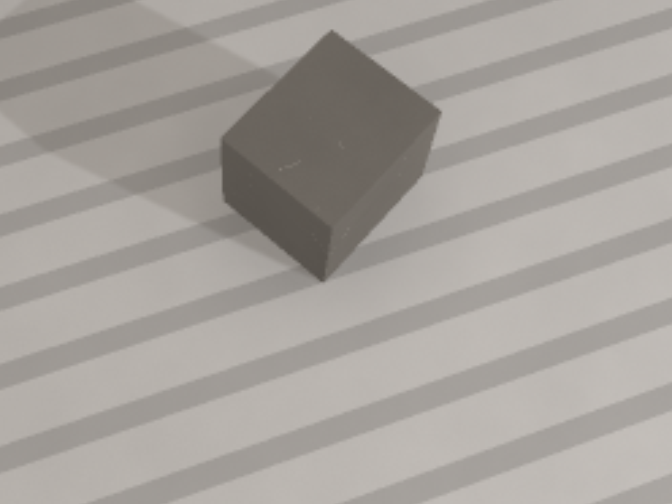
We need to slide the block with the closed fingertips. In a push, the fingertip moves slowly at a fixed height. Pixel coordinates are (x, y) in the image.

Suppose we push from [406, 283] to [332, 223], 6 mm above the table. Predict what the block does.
It slides, and turns clockwise by about 20° (seen from above).
